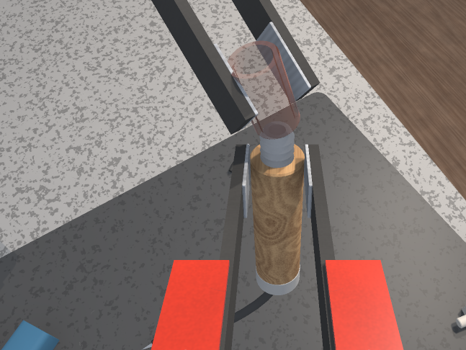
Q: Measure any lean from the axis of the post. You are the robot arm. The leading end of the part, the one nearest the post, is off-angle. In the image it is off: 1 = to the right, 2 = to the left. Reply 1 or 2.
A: 1
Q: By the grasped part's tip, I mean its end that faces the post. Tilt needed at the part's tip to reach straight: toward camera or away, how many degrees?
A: Toward, 10°
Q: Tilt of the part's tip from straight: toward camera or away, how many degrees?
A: Away, 10°
